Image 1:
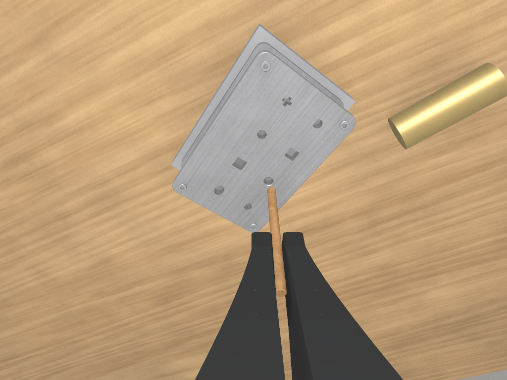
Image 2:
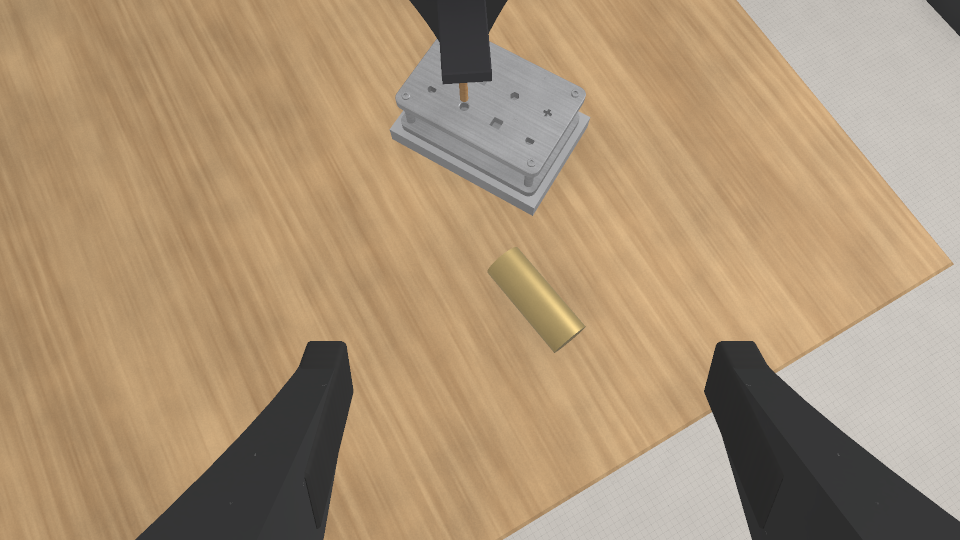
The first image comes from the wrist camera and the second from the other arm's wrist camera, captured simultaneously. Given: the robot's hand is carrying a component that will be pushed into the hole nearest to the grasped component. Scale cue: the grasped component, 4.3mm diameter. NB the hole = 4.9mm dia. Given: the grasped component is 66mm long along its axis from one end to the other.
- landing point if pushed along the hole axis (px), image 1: (270, 181)
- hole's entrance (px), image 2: (464, 106)
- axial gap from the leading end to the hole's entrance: 8.8 mm
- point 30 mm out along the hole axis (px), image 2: (461, 72)
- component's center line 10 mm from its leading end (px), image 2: (463, 87)
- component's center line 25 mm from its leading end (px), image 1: (274, 219)
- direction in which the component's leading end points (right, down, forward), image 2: [0.00, 0.30, 0.95]
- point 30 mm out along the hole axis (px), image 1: (271, 215)
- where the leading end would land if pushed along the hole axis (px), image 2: (464, 107)
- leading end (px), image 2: (464, 98)
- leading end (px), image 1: (271, 189)
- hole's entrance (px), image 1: (268, 181)

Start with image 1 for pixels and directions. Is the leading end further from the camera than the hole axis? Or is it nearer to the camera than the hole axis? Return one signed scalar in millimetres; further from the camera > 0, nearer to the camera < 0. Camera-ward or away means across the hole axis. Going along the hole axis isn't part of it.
-0.2
